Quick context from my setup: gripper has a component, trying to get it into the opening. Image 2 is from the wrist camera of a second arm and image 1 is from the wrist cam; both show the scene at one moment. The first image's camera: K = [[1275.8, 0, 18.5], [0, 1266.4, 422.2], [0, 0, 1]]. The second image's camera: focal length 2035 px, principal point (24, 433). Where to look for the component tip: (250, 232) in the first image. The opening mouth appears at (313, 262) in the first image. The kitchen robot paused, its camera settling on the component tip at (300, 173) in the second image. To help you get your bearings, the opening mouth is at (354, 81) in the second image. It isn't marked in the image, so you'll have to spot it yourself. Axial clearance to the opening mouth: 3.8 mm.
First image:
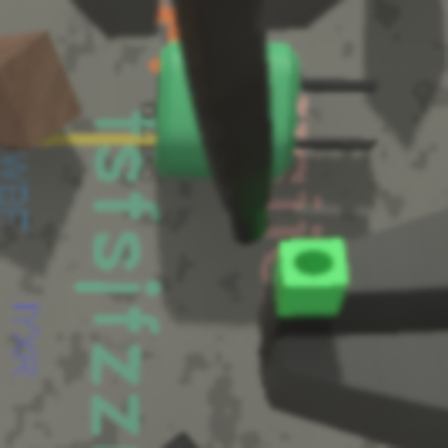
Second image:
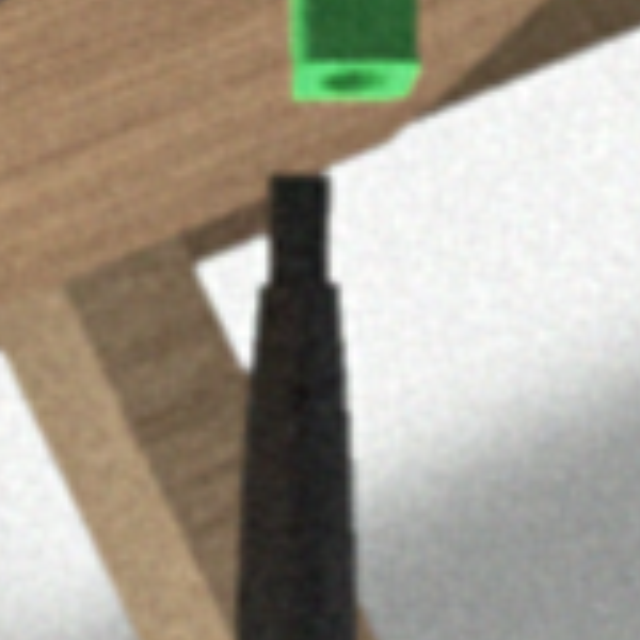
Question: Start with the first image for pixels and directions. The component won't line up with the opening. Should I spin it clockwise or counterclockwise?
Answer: Spin it 28° clockwise.
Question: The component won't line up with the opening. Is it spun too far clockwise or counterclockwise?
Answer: It's spun 28° too far counterclockwise.
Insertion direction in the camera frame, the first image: [0.07, 0.41, 0.91]
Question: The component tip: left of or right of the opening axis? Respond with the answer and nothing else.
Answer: Left
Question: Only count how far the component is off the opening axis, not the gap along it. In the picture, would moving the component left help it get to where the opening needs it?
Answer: No
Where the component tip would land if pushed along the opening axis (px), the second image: (299, 115)
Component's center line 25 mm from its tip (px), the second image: (297, 558)
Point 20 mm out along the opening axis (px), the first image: (336, 176)
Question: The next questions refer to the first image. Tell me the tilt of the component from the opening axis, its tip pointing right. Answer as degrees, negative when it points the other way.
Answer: 10
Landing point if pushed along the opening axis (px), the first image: (248, 247)
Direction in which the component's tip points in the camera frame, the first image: [0.24, 0.41, 0.88]
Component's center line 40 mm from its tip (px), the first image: (220, 28)
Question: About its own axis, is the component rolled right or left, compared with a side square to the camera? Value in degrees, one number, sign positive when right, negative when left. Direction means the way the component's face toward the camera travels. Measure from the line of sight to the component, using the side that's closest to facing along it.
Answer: 26
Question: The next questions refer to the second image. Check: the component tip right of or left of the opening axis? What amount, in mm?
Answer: Left, 3.4 mm
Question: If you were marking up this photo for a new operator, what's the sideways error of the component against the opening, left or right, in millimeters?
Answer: Left, 3.4 mm
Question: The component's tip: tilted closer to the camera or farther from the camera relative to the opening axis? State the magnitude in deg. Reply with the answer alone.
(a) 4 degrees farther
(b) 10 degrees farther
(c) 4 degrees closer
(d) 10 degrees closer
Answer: d
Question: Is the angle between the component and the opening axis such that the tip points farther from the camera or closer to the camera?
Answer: Closer
